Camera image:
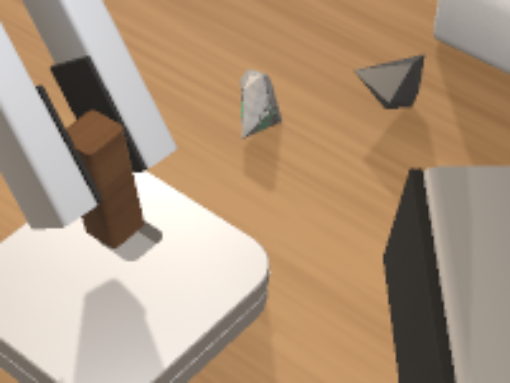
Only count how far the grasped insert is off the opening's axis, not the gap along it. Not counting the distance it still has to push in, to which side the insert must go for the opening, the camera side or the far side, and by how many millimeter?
To the far side, 3.8 mm.
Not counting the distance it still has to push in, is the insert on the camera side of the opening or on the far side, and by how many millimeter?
On the camera side, 3.8 mm.
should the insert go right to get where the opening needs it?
yes
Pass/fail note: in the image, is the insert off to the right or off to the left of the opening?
Off to the left
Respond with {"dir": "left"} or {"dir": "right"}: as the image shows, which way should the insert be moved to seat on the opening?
{"dir": "right"}
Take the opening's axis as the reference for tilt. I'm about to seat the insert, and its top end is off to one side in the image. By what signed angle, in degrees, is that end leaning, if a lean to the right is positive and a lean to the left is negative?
-8°
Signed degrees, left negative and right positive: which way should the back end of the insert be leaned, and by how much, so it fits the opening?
+8°
